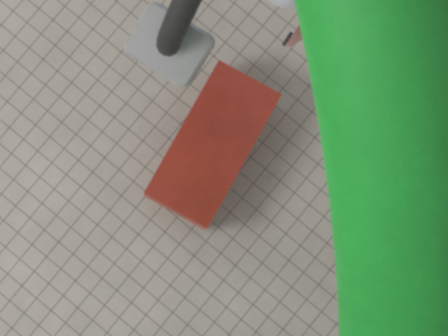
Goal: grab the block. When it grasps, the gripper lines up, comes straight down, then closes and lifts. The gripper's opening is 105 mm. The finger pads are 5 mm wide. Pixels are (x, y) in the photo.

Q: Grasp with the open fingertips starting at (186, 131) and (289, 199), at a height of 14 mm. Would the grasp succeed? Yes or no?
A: No
